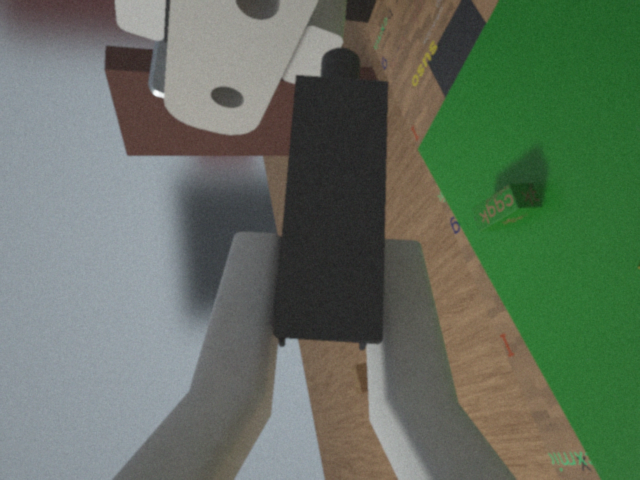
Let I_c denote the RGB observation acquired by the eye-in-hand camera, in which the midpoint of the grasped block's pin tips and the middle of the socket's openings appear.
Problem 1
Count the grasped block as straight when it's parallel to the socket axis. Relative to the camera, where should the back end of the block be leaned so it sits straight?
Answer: Toward the camera
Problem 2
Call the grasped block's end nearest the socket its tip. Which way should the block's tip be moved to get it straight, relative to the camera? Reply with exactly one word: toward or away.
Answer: away
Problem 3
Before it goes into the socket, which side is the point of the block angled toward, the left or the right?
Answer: It's angled toward the right.
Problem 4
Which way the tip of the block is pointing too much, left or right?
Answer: It points too much to the right.
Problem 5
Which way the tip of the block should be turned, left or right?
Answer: It should be turned to the left.
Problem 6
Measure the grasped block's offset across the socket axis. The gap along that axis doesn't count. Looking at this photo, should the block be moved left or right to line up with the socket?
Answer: It should be moved left.
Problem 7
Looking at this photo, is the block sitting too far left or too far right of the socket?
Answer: It's sitting too far right.
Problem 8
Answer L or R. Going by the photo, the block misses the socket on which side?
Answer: R
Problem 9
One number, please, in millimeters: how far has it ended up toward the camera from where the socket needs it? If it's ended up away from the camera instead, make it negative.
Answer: -3.9 mm
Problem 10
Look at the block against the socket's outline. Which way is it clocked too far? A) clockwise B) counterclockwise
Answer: B
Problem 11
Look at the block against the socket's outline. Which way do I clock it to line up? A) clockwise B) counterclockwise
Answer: A
